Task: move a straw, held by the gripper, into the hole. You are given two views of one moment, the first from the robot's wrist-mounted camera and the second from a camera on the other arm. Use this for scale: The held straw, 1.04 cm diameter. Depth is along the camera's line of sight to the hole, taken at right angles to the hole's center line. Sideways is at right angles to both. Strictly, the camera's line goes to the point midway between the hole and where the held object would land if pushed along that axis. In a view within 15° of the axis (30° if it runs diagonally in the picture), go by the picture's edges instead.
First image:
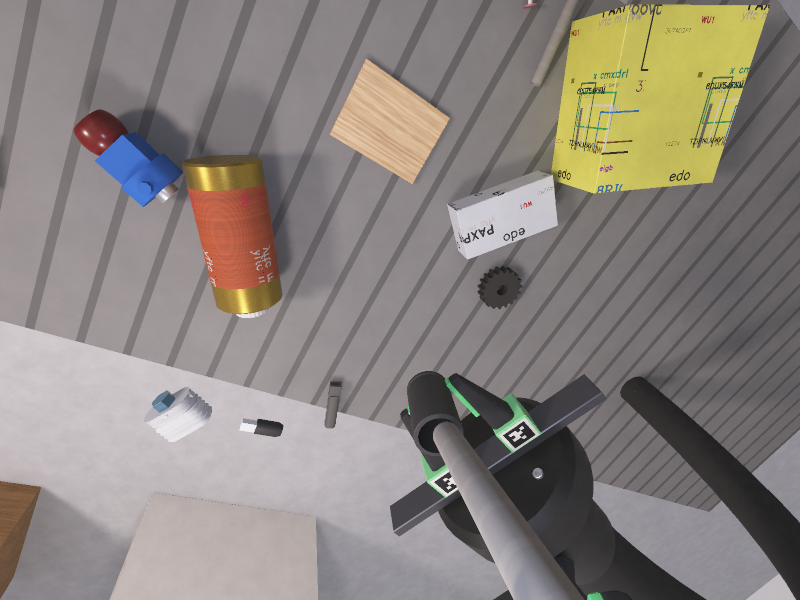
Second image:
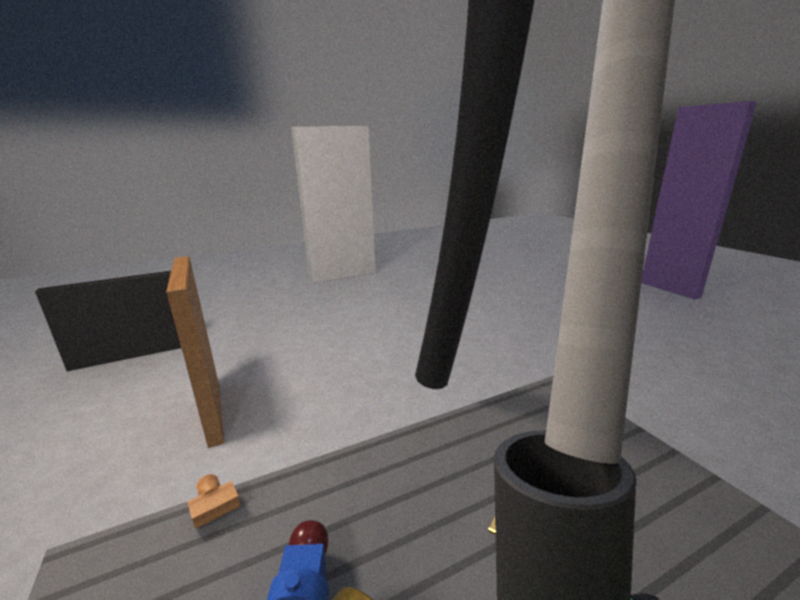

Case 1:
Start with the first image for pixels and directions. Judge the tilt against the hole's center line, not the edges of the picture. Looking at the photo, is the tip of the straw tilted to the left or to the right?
To the left.
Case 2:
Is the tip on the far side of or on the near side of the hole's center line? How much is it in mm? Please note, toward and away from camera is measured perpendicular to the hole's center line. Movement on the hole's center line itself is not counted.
1.0 mm to the near side
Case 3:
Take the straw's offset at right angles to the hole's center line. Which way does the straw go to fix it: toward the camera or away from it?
Away from the camera, 1.0 mm.
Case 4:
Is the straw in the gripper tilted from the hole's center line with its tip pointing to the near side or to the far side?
far side
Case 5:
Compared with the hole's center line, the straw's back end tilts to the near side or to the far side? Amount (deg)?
17.5 deg to the near side
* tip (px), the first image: (446, 435)
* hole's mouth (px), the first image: (438, 436)
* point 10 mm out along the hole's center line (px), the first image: (443, 453)
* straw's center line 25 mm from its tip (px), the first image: (462, 461)
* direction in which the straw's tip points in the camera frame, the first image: [-0.09, 0.00, 1.00]
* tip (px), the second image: (581, 450)
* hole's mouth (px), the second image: (560, 461)
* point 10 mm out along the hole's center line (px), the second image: (561, 399)
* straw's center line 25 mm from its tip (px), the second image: (601, 287)
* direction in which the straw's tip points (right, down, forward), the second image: [-0.16, 0.99, -0.07]
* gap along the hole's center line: 1.8 mm
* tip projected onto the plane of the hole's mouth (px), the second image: (580, 461)
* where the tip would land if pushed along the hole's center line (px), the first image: (445, 432)
